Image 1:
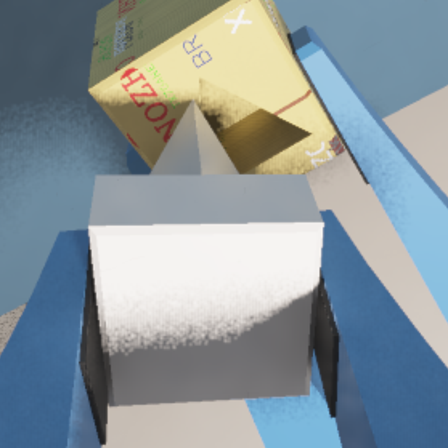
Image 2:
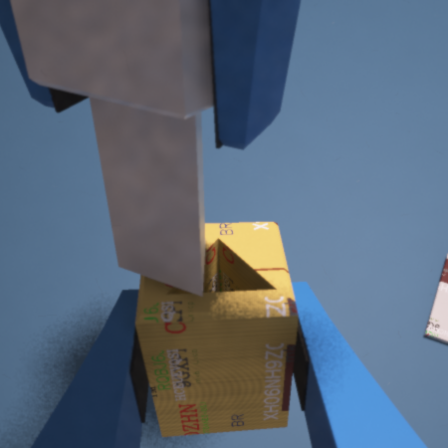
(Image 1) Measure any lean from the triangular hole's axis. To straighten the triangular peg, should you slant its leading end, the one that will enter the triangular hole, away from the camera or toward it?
toward

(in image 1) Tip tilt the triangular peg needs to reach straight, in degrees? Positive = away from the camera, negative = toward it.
-5.0°

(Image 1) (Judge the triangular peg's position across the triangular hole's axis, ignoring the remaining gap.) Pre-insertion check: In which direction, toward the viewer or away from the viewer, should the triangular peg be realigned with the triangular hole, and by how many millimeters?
Toward the viewer, 4 mm

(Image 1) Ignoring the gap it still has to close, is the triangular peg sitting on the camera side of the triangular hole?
No

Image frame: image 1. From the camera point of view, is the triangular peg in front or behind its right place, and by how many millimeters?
Behind, 4 mm

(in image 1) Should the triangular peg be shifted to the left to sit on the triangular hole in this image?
No

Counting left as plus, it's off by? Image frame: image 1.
10 mm

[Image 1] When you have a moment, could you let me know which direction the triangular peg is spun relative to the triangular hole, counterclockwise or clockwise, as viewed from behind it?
Clockwise

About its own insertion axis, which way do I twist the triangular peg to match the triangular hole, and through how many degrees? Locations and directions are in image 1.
Counterclockwise, through 32.8 degrees.

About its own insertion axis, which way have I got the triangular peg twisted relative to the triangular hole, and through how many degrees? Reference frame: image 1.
Clockwise, through 32.8 degrees.
